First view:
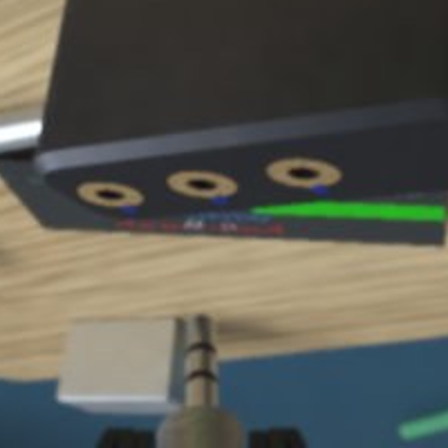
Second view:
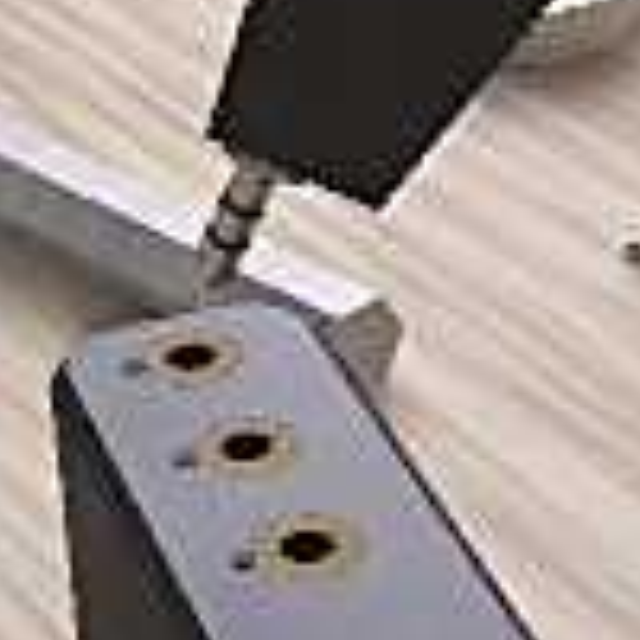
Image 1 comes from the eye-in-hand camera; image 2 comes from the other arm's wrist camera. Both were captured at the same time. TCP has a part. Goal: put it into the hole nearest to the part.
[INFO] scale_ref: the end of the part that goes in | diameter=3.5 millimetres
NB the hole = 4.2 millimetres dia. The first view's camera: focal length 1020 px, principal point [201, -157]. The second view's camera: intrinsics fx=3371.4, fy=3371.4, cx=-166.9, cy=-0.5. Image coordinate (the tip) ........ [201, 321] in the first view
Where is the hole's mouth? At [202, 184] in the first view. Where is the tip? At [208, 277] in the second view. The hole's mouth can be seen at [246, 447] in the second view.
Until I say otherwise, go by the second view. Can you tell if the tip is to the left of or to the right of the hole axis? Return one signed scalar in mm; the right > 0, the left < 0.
-1.8

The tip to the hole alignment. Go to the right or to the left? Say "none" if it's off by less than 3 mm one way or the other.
none

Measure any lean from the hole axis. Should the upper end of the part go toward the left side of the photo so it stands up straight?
Yes

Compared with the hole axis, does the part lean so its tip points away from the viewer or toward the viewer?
away

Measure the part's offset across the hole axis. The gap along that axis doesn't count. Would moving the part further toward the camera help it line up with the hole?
No

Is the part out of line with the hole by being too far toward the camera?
Yes
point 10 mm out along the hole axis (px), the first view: [194, 265]
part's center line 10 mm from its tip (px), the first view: [201, 398]
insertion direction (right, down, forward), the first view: [0.09, -0.79, 0.61]
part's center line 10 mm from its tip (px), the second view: [253, 180]
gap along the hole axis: 16.0 mm
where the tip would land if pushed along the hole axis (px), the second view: [223, 455]
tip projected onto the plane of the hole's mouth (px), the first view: [213, 189]

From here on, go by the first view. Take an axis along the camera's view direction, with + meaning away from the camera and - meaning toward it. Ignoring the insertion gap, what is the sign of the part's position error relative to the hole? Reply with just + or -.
+

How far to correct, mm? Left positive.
1.4 mm

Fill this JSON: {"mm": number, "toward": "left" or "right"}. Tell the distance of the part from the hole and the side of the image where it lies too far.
{"mm": 1.4, "toward": "right"}
